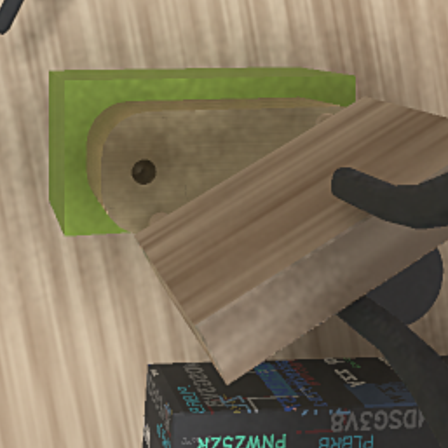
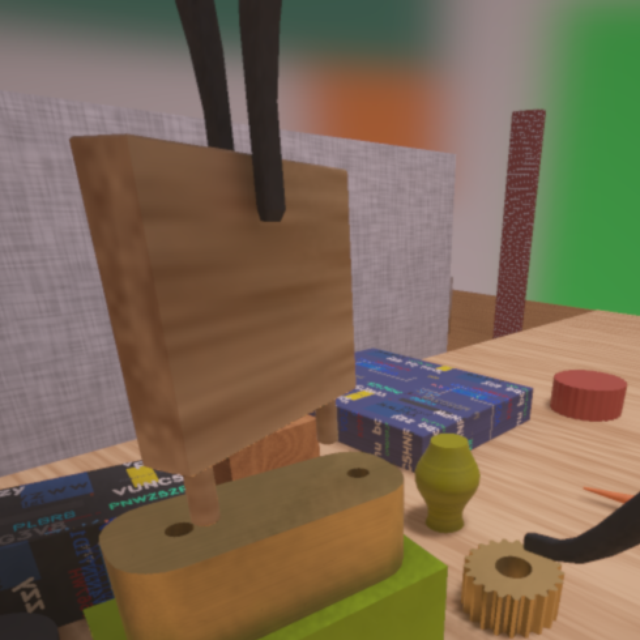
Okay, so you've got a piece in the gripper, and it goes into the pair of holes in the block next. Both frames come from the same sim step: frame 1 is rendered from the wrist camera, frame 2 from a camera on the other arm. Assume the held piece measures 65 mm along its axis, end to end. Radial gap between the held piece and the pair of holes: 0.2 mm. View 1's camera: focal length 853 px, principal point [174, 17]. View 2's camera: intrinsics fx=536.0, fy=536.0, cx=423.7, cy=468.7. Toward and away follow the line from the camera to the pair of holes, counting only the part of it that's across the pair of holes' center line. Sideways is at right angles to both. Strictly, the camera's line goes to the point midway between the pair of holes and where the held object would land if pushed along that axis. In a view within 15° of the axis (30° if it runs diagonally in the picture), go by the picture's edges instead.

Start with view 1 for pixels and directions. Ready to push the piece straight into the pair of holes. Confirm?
No. Roll the piece 28° clockwise, as seen from its tail end. Then guide it straight in.
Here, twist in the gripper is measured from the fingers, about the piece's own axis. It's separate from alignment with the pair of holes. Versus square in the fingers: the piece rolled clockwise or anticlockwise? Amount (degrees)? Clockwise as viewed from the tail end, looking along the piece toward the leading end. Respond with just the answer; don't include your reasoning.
28° anticlockwise
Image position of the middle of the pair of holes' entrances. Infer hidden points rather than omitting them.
[237, 168]
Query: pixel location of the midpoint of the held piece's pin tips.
[244, 172]
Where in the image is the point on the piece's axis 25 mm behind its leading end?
[282, 197]
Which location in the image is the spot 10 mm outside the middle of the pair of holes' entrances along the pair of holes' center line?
[250, 175]
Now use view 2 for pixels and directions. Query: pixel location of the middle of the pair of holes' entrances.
[278, 498]
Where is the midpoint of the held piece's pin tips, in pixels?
[276, 475]
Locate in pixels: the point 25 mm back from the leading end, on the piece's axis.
[264, 370]
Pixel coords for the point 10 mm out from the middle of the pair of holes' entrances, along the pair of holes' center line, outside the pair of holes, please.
[274, 460]
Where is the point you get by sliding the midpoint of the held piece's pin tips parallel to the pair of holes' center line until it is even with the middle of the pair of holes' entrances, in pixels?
[278, 497]
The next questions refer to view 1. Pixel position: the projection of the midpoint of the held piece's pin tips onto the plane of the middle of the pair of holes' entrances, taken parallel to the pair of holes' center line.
[236, 168]
